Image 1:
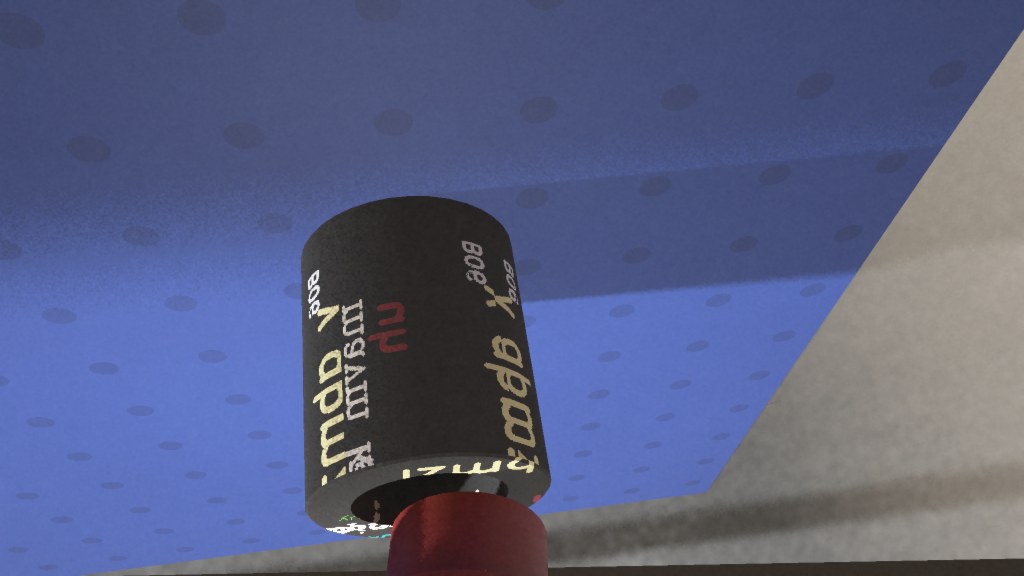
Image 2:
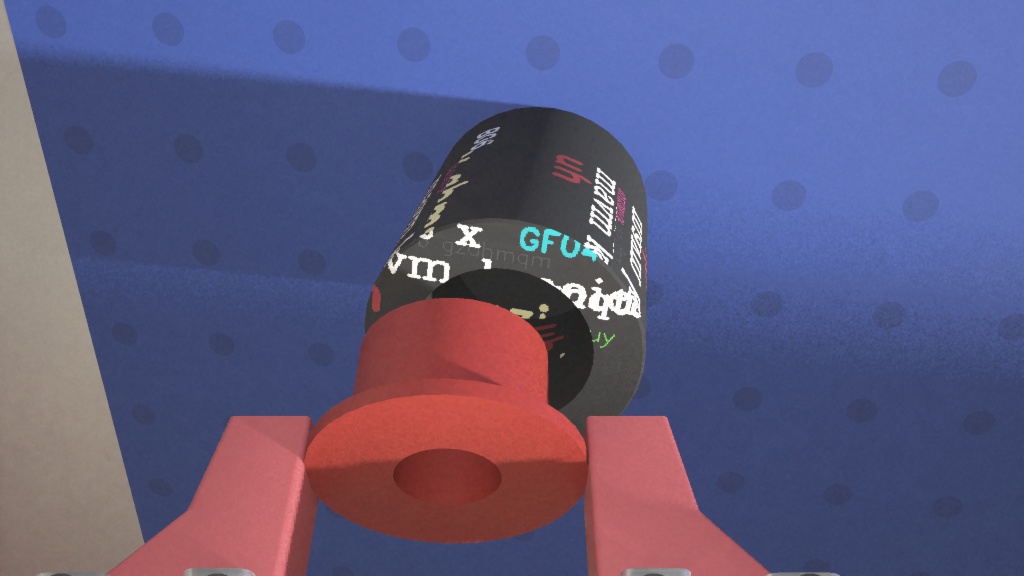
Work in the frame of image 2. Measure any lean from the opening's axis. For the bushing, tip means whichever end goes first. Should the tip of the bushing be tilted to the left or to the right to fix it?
The tip should be tilted to the right.

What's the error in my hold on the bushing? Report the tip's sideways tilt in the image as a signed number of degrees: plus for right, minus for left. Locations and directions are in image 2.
-12°

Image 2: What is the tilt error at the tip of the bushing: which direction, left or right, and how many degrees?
Left, 12°

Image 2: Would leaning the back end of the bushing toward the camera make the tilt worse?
No

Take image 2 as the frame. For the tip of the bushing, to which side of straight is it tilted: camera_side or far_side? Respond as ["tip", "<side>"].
["tip", "camera_side"]

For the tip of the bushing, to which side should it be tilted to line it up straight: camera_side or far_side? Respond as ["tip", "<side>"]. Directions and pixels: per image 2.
["tip", "far_side"]

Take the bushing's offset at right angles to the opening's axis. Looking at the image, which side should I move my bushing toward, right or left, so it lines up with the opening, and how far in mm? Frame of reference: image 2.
Right, 5 mm
